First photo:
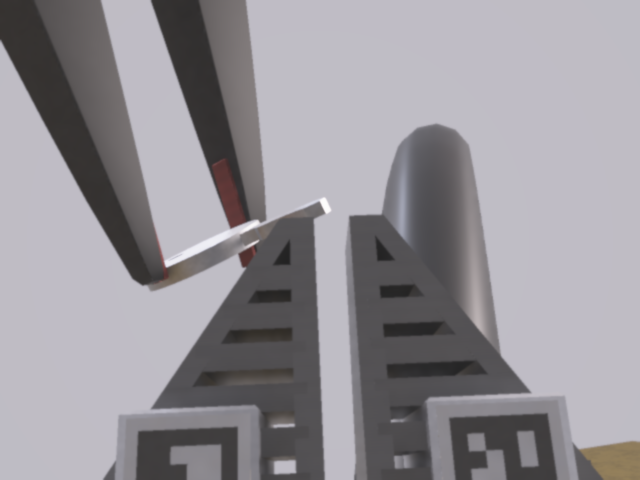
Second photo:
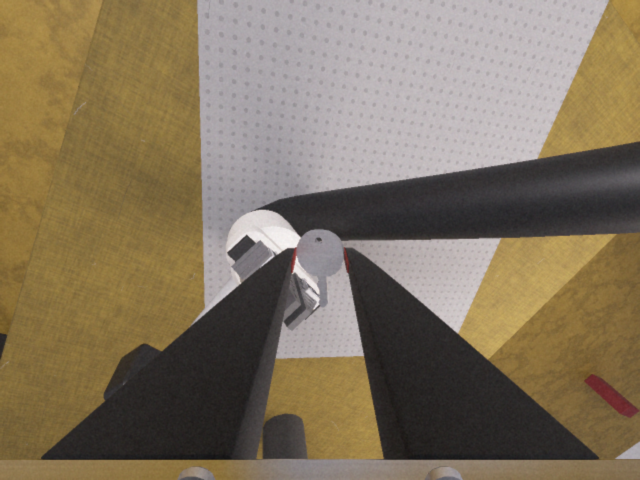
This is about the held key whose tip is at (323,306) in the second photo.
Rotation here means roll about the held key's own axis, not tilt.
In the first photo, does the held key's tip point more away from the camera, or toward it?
toward
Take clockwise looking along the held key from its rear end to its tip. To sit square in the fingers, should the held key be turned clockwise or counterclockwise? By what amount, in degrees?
counterclockwise, 16°
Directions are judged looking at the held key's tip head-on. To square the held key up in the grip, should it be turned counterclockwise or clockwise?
clockwise
